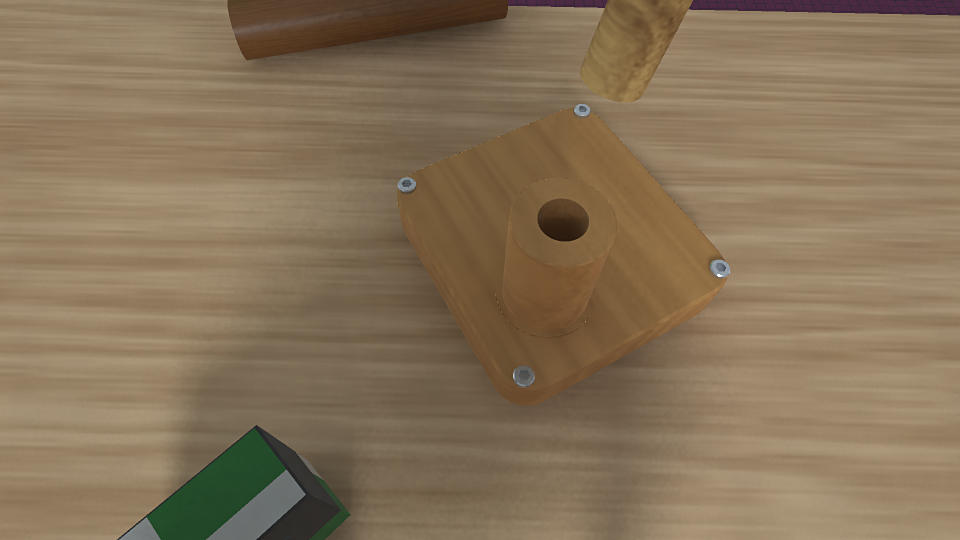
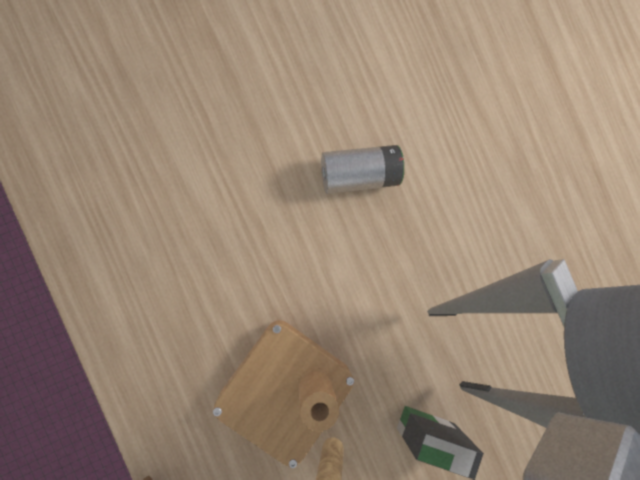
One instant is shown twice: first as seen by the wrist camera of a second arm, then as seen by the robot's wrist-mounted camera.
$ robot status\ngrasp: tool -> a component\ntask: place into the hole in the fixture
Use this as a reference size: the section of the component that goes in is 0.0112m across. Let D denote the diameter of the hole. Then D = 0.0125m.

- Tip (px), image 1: [612, 80]
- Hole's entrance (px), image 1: [563, 219]
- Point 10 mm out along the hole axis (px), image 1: [569, 194]
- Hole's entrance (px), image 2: [319, 411]
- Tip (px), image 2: [333, 448]
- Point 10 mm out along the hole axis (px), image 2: [321, 419]
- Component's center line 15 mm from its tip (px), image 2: [331, 463]
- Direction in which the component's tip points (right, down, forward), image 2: [0.10, 0.16, 0.98]
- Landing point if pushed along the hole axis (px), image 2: [323, 407]
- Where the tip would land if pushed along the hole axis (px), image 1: [569, 231]
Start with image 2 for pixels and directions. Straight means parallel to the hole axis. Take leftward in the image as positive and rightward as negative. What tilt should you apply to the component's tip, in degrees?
9°
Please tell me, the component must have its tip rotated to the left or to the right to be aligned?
To the left.
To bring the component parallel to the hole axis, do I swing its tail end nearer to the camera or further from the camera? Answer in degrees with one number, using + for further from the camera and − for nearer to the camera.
10
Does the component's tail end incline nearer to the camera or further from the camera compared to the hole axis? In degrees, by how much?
10° nearer
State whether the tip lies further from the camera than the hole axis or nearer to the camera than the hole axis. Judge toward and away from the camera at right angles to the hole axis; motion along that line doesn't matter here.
Nearer
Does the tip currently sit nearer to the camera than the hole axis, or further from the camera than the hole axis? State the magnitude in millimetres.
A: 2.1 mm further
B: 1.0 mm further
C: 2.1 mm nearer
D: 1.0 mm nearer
C
